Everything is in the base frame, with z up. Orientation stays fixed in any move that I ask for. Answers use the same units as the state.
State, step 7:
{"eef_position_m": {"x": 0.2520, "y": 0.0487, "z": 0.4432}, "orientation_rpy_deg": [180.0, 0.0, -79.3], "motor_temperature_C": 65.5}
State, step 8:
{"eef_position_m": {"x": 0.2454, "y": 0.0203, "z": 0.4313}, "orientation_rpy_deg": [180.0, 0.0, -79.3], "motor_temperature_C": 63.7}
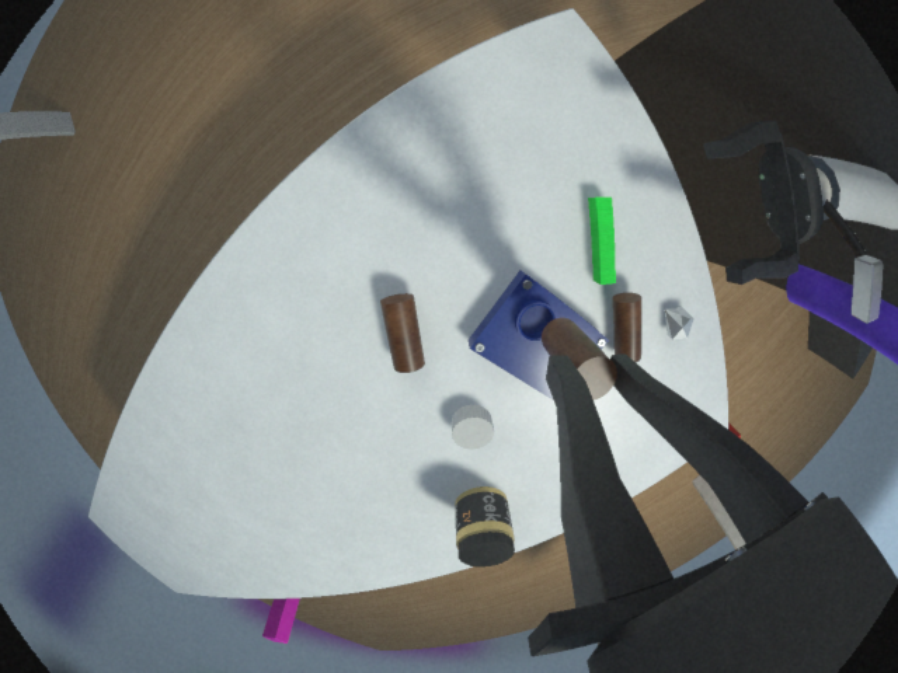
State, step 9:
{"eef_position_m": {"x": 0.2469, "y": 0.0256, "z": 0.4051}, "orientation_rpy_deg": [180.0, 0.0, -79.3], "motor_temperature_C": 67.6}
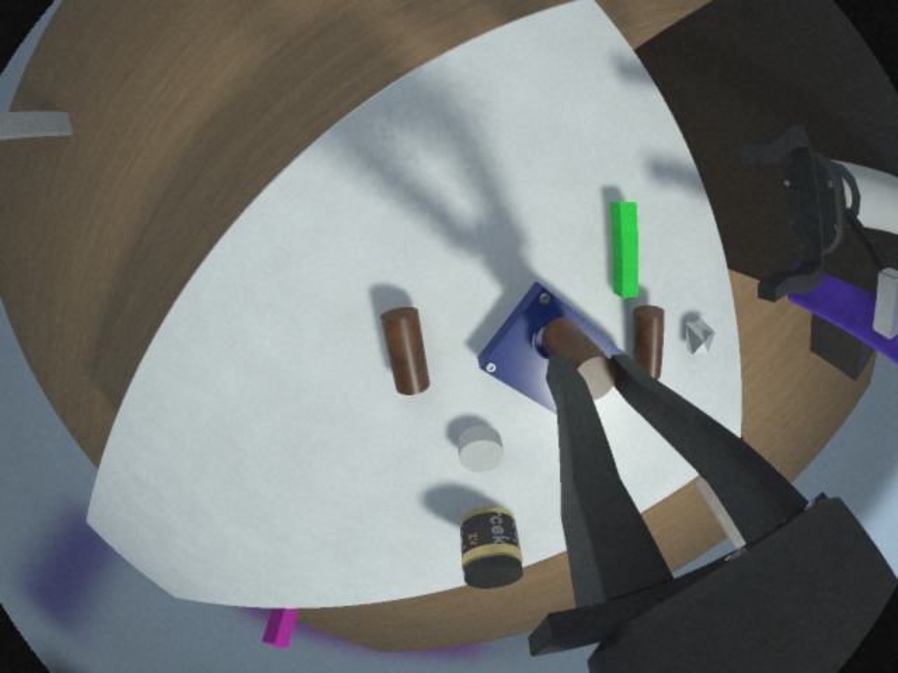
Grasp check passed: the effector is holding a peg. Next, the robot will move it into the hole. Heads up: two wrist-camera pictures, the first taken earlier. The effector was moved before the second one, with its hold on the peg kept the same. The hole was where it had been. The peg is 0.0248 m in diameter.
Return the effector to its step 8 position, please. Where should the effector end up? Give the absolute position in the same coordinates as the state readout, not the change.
{"x": 0.2454, "y": 0.0203, "z": 0.4313}
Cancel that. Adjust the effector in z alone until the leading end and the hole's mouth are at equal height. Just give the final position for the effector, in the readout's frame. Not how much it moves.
{"x": 0.2469, "y": 0.0256, "z": 0.3994}
